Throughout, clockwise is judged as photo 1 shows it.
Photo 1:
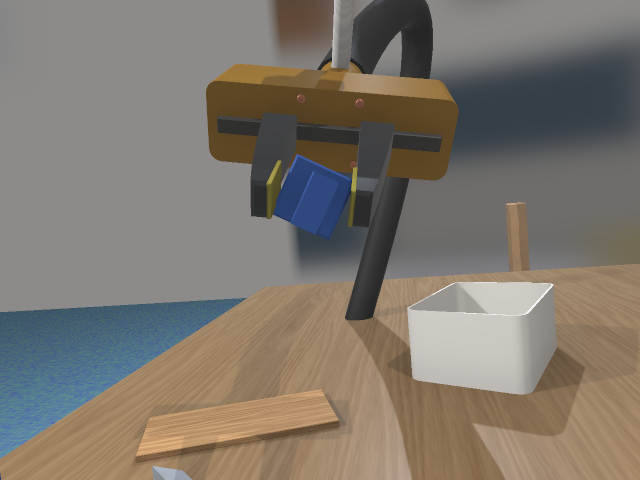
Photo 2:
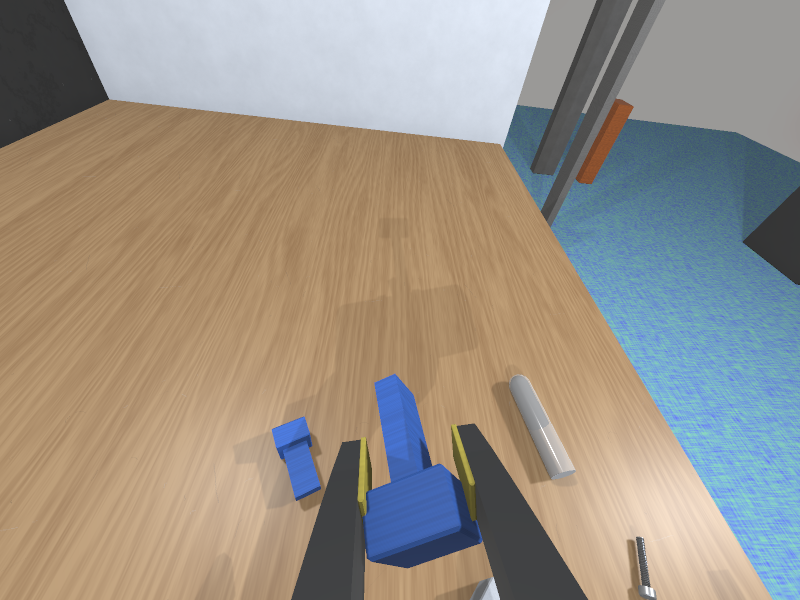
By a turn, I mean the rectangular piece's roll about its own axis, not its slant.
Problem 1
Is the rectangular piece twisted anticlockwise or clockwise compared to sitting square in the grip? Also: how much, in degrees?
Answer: Clockwise, 20°
